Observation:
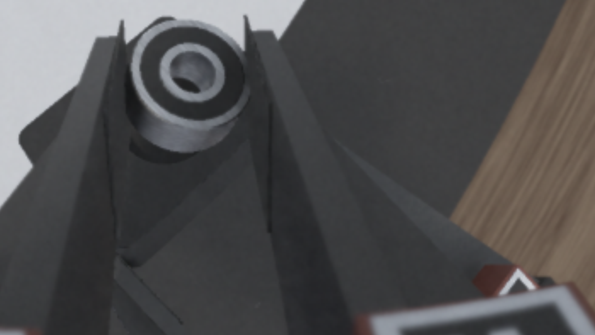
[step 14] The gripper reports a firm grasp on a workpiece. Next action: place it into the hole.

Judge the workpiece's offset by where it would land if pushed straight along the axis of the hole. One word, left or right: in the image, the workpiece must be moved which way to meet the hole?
left
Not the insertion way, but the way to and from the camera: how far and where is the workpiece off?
12 mm too close to the camera
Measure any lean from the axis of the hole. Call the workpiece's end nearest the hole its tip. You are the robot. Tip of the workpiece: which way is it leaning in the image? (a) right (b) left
b
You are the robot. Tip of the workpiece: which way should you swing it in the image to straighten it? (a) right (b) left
a
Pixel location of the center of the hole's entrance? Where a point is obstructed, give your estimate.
[166, 119]
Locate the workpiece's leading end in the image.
[180, 97]
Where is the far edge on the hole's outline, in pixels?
[158, 77]
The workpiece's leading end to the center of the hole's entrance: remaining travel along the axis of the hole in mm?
33 mm
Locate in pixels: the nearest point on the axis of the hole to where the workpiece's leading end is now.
[150, 42]
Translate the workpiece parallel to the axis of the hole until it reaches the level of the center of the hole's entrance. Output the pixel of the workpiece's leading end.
[191, 166]
